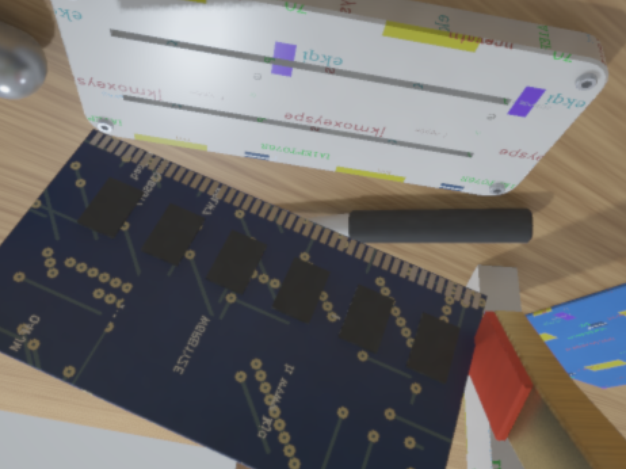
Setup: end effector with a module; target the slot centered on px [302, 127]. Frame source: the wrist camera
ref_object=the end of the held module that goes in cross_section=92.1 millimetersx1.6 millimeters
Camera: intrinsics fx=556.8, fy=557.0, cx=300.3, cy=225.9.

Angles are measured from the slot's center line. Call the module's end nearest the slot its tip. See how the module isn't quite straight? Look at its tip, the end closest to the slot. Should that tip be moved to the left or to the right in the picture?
Left
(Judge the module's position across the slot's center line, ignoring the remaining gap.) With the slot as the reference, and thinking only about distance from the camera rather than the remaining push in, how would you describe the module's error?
Closer to the camera than the target
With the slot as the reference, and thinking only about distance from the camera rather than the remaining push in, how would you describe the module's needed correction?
Further from the camera
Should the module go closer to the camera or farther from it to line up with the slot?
Farther
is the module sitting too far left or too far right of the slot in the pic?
too far left
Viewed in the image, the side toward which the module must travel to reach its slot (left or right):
Right
